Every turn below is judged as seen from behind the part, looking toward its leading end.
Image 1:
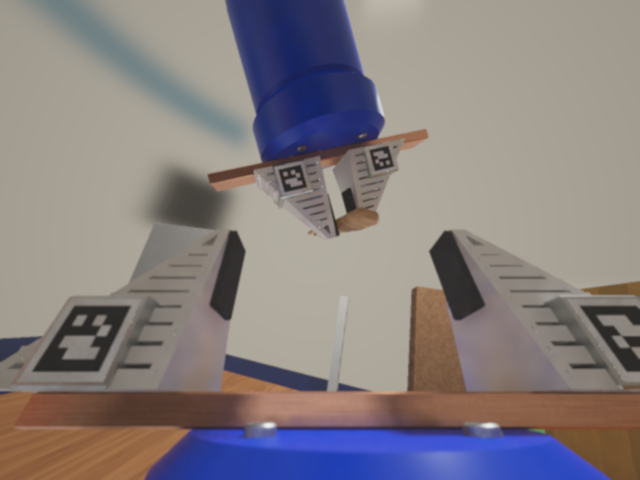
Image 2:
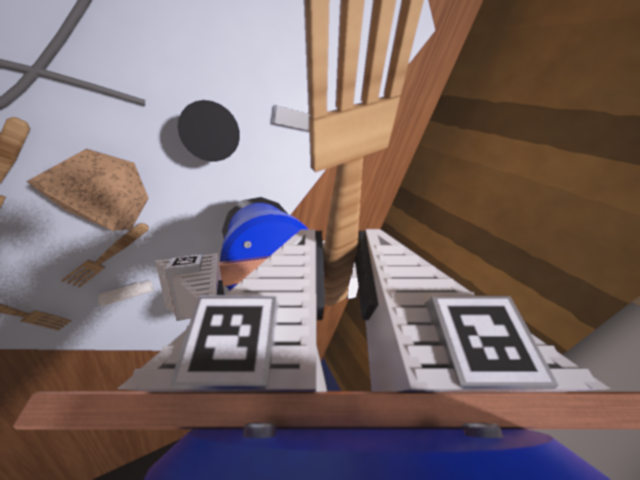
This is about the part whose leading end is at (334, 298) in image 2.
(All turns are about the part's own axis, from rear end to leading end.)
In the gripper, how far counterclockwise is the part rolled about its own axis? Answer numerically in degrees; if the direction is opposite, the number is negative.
29

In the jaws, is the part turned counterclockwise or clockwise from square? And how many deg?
29° counterclockwise
